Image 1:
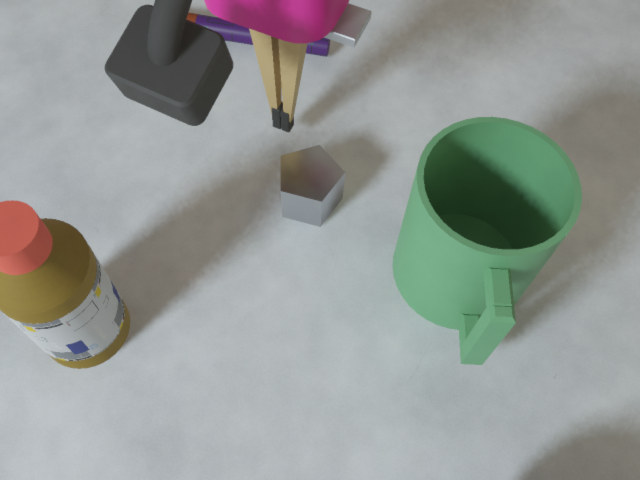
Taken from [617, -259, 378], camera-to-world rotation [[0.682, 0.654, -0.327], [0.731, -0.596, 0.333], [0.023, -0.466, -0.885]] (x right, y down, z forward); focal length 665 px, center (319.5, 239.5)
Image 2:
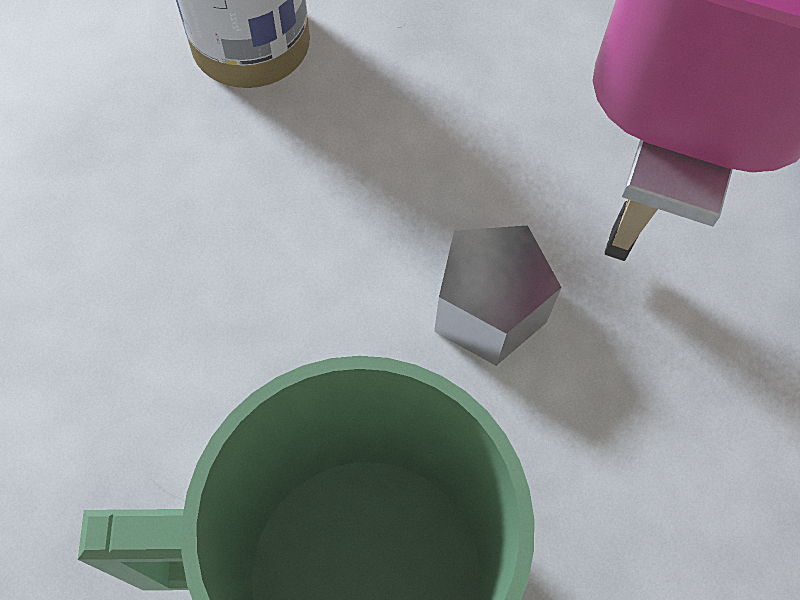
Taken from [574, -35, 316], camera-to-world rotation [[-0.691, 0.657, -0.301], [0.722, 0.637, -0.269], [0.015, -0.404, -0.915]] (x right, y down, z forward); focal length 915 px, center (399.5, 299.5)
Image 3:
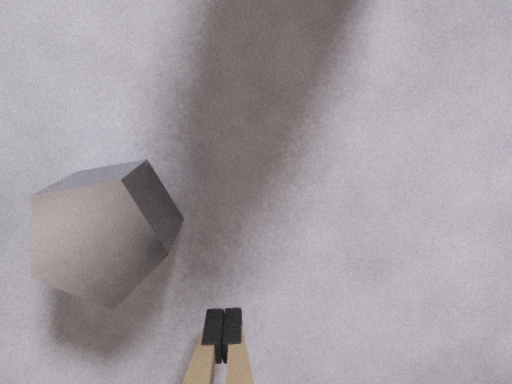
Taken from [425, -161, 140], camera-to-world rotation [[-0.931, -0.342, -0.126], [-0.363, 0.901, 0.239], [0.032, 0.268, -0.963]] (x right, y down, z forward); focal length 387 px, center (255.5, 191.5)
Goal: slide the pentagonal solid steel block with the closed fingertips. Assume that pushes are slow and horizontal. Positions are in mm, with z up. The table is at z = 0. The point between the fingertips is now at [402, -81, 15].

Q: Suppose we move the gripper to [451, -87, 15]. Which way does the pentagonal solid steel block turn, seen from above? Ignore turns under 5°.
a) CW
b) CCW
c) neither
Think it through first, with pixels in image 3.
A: The push goes from [224, 317] to [96, 260].
In image 3, it goes mostly left.
The center of mass is at [110, 226].
The push's line passes below the center of mass.
Pushing left, below the center of mass, turns it clockwise.
Answer: a
